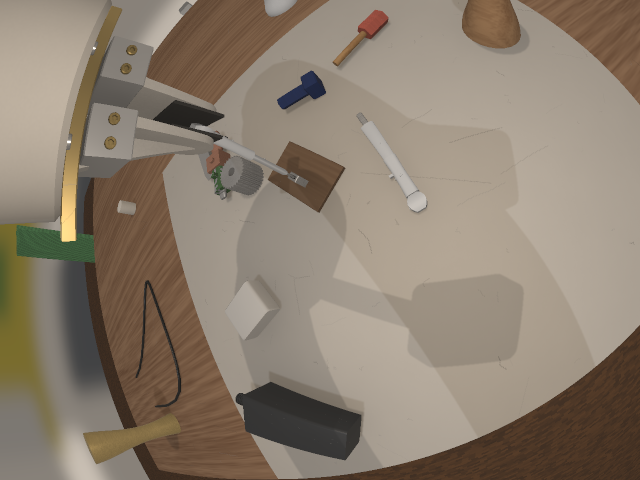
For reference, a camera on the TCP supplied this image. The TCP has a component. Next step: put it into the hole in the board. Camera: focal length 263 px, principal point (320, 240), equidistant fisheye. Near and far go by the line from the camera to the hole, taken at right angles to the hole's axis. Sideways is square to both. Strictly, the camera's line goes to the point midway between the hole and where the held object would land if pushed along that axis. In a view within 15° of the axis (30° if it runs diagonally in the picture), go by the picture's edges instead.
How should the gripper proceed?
Roll the component 2 degrees clockwise, as seen from its rear end. Then guide it straight in.
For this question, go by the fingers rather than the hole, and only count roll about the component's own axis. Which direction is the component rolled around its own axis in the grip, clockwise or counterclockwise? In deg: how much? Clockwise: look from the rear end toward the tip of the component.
Can't tell exactly from this view: somewhere between 43 degrees clockwise and 4 degrees counterclockwise. A closer look or another angle would help.
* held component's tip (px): (292, 176)
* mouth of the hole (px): (292, 176)
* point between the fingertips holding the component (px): (209, 133)
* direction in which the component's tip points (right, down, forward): [0.48, 0.10, 0.87]
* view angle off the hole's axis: 40 degrees
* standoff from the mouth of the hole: 0 mm
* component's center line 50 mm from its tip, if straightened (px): (238, 149)
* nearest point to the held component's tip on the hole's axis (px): (292, 176)
